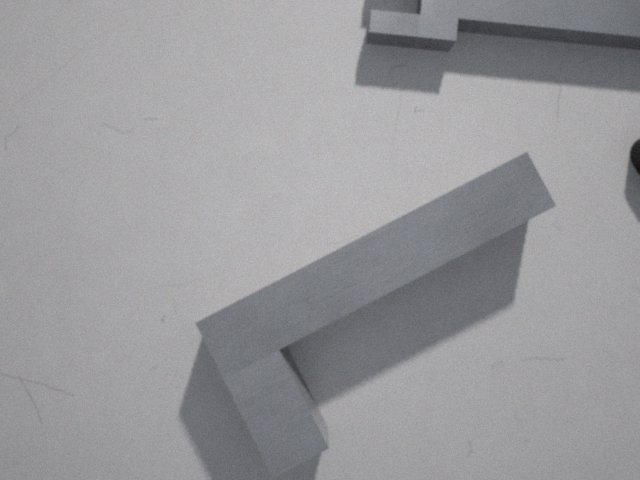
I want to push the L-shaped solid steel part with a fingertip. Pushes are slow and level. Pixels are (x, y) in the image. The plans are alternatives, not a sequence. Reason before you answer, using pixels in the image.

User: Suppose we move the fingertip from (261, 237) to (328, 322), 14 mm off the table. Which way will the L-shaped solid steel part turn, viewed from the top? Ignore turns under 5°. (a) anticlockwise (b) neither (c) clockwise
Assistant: Center of mass: (352, 294)
Looking along the push, its line passes 16 mm right of the center of mass.
Pushing on the right turns it counterclockwise.
Answer: a

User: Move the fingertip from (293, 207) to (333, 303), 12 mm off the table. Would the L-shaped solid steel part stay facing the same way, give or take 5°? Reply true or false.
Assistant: Center of mass: (352, 294)
Looking along the push, its line passes 10 mm right of the center of mass.
Pushing on the right turns it counterclockwise.
Answer: false

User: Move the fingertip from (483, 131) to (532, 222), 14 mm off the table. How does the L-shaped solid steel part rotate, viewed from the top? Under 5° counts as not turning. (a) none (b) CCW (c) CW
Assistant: Center of mass: (352, 294)
Looking along the push, its line passes 87 mm left of the center of mass.
Pushing on the left turns it clockwise.
Answer: c

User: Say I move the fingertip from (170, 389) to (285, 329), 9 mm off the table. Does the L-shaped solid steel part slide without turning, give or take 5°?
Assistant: Center of mass: (352, 294)
The line of the push goes through the center of mass.
That leaves almost no lever to turn it.
Answer: Yes

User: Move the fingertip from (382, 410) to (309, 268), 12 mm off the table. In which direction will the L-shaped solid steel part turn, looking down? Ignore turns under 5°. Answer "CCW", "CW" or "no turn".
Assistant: Center of mass: (352, 294)
Looking along the push, its line passes 12 mm left of the center of mass.
Pushing on the left turns it clockwise.
Answer: CW

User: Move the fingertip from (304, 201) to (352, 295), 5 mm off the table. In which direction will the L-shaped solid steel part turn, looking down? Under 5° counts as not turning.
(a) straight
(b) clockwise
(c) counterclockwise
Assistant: Center of mass: (352, 294)
The line of the push goes through the center of mass.
That leaves almost no lever to turn it.
Answer: a
